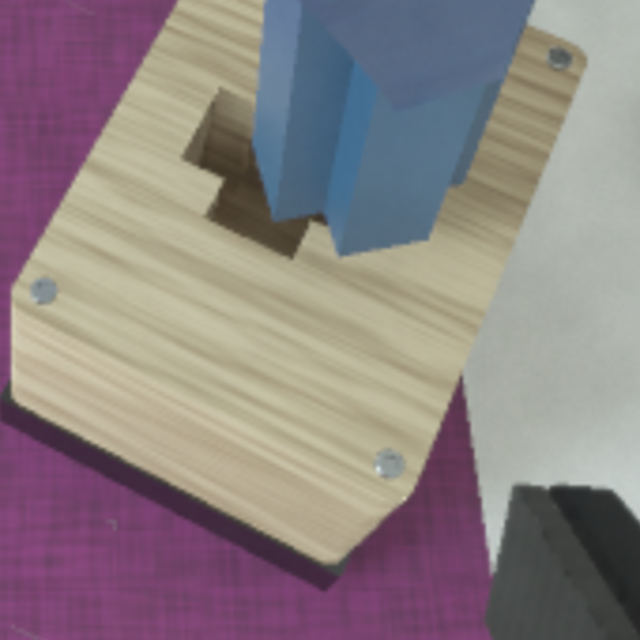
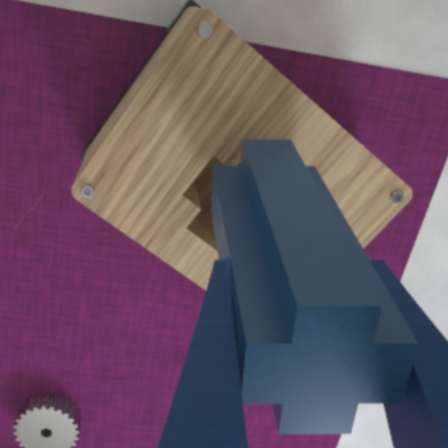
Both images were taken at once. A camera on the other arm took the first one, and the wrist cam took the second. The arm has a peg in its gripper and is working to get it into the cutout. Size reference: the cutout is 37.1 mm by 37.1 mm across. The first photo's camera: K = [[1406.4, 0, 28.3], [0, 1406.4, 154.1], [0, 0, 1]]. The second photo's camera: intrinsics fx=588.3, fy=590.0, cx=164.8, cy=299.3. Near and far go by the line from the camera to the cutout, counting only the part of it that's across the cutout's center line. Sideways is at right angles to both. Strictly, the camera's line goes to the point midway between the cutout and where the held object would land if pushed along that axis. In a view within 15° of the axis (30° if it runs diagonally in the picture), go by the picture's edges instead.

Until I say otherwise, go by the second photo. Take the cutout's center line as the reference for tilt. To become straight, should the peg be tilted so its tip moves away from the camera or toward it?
It should be tilted so its tip moves away from the camera.
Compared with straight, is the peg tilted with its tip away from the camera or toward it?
It's tilted with its tip toward the camera.
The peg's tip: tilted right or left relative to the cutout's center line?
right
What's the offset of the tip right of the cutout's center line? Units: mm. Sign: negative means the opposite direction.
+11.1
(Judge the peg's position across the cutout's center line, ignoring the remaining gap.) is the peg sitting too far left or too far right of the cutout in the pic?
too far right
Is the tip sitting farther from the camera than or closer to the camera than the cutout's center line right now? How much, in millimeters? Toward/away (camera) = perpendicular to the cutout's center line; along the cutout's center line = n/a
closer, 4.8 mm
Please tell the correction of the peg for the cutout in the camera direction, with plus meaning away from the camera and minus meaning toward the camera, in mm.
+4.8 mm
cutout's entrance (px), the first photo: (286, 162)
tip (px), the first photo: (356, 163)
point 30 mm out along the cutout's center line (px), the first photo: (316, 85)
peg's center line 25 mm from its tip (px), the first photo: (371, 97)
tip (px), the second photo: (261, 188)
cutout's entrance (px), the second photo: (235, 205)
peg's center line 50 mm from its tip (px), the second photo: (285, 258)
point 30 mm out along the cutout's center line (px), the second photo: (247, 233)
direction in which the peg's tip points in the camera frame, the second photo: [0.00, -0.55, 0.83]
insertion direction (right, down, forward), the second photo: [-0.02, -0.46, 0.89]
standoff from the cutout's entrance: 10.8 mm
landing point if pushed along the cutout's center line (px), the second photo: (256, 180)
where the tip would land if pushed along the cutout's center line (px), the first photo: (344, 189)
